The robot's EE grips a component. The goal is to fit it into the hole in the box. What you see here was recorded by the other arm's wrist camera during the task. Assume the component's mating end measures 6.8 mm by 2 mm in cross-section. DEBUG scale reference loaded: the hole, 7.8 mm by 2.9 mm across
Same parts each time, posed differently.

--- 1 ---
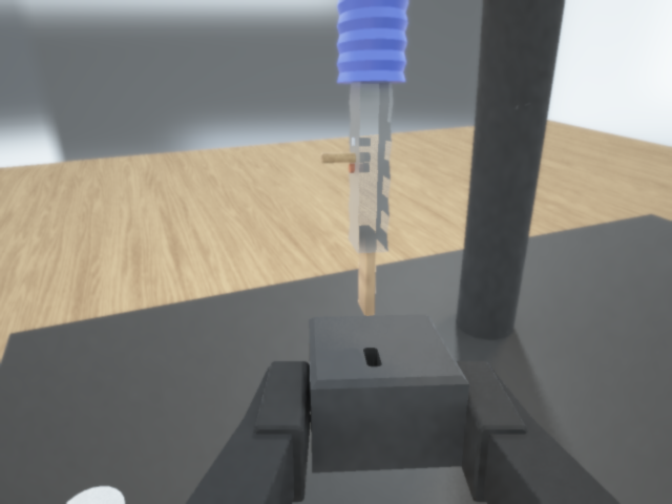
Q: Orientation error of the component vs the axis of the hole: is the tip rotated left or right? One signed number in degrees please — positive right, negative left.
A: 0
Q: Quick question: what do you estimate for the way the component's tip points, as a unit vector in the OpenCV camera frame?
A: [0.00, 0.96, 0.29]

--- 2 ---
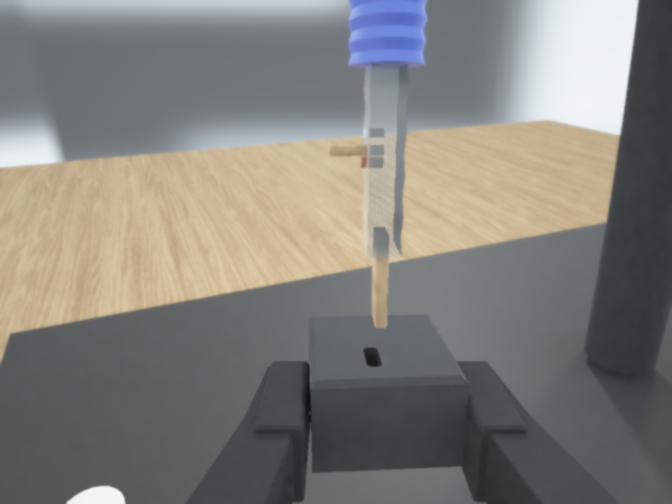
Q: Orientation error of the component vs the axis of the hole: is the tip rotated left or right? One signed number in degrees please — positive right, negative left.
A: 0
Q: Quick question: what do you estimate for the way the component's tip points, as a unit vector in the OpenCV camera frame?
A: [0.00, 0.96, 0.29]

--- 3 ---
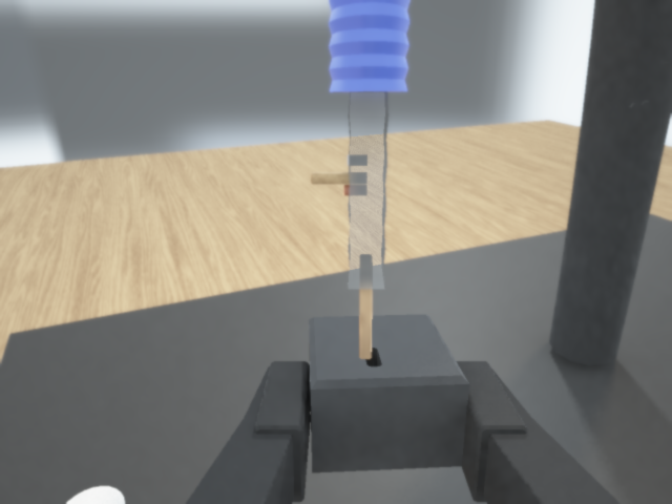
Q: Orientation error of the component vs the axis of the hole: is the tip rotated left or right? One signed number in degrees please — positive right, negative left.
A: 0
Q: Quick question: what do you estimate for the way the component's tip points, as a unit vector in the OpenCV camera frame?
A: [0.01, 0.96, 0.29]

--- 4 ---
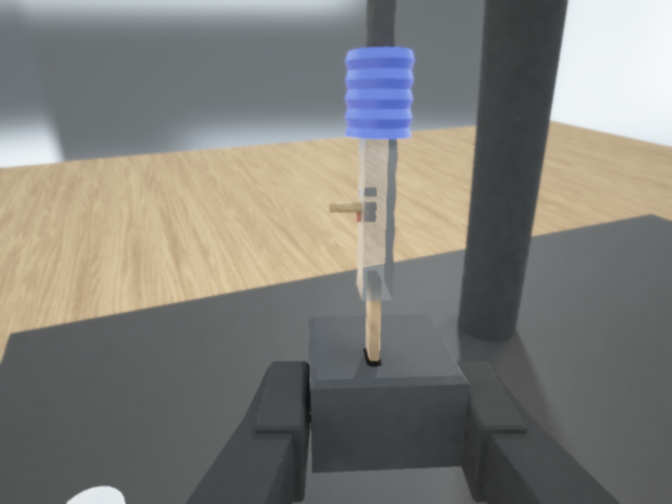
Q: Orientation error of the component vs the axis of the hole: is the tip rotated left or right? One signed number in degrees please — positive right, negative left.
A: 0
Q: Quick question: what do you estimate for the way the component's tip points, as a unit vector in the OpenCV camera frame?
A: [0.00, 0.96, 0.29]

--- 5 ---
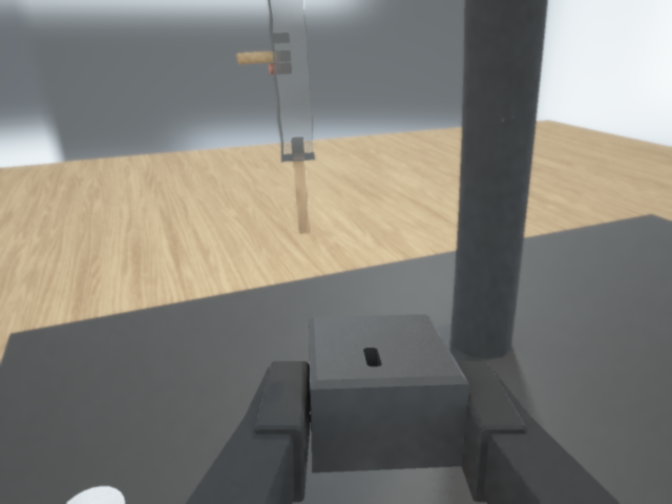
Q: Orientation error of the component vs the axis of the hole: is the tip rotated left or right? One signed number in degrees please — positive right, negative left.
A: +3
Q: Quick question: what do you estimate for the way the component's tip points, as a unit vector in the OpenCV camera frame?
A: [0.06, 0.95, 0.32]

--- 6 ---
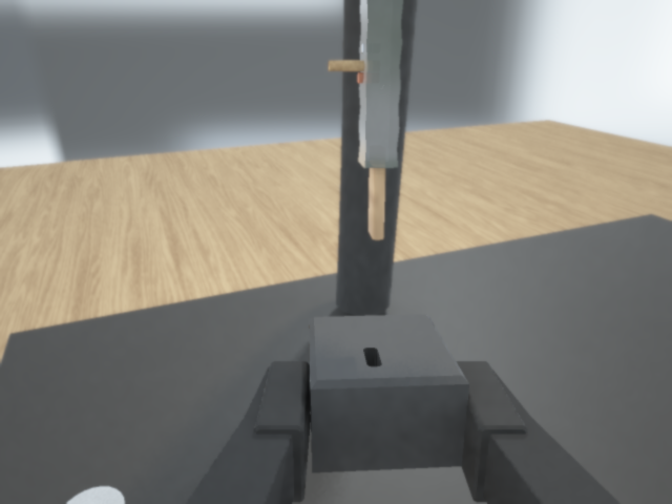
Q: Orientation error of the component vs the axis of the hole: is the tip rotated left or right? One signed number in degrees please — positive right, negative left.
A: 0
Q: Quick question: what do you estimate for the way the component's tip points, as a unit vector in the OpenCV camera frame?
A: [0.00, 0.96, 0.29]

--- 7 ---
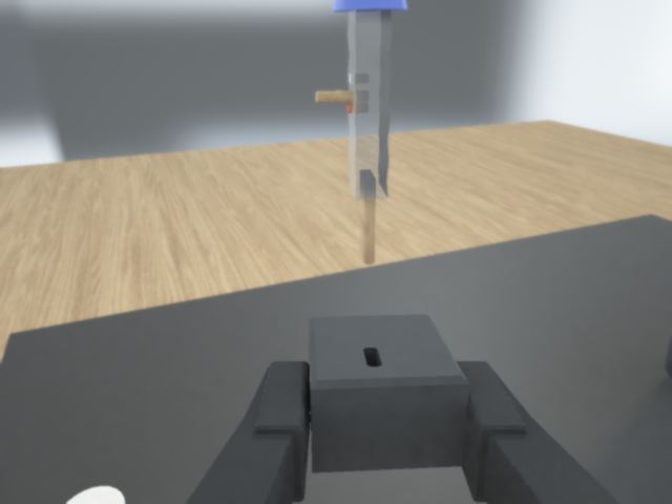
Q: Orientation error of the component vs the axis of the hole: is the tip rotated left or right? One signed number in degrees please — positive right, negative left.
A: +1
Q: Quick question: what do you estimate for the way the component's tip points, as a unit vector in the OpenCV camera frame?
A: [0.02, 0.91, 0.41]

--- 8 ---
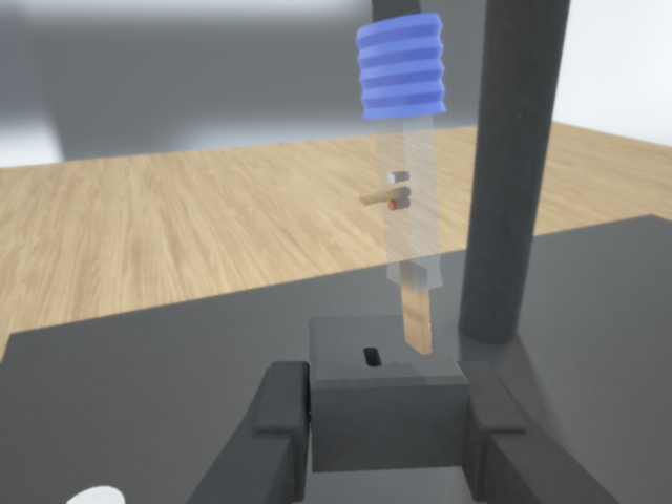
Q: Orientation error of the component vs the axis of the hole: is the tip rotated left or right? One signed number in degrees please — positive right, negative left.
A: +6
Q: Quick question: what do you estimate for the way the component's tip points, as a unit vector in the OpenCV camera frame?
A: [0.11, 0.95, 0.29]
